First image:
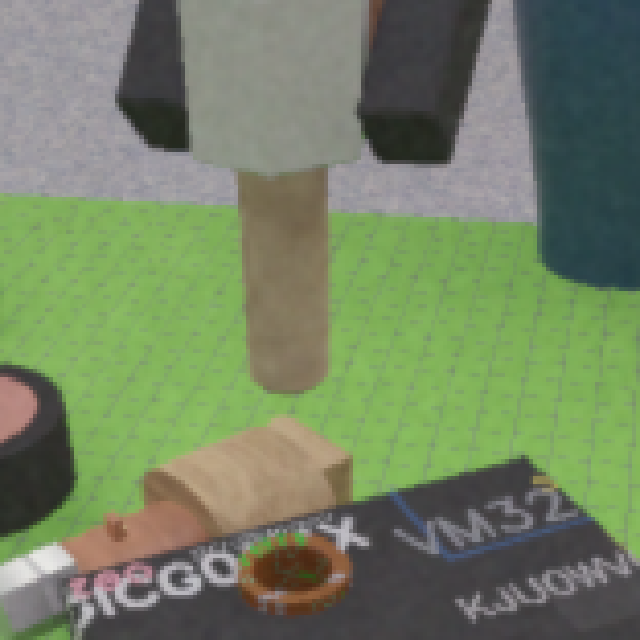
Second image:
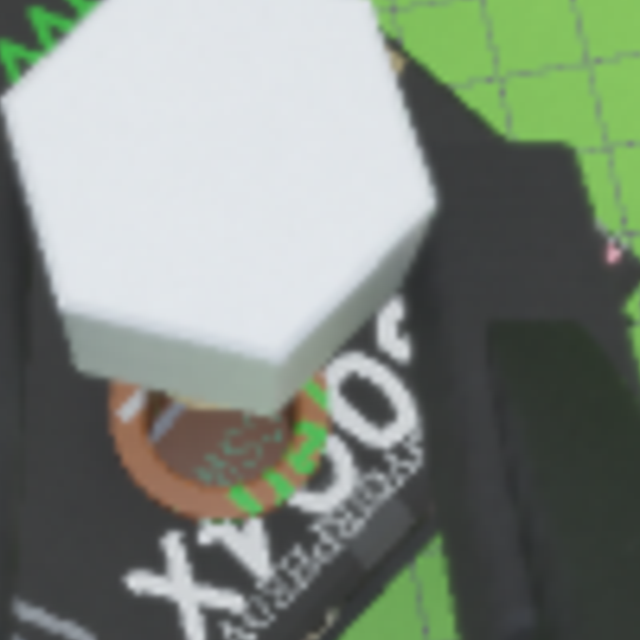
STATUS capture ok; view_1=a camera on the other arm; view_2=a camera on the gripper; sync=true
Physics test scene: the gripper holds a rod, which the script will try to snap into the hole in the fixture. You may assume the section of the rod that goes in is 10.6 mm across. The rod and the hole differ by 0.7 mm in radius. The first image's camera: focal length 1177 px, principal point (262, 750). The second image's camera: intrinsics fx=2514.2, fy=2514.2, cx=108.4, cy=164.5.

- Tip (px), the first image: (289, 380)
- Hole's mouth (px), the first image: (292, 566)
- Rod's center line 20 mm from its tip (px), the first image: (284, 222)
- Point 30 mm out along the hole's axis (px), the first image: (287, 378)
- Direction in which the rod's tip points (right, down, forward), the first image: [0.05, 0.71, 0.71]
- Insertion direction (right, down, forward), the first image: [0.04, 0.70, 0.71]
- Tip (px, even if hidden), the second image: (213, 333)
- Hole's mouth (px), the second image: (220, 408)
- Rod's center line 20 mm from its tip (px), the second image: (214, 266)
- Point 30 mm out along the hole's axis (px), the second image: (218, 332)
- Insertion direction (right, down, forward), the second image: [0.05, 0.26, 0.97]
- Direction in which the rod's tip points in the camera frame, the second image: [0.04, 0.26, 0.97]
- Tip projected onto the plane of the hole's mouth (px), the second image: (216, 408)
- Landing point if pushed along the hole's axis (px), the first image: (294, 567)
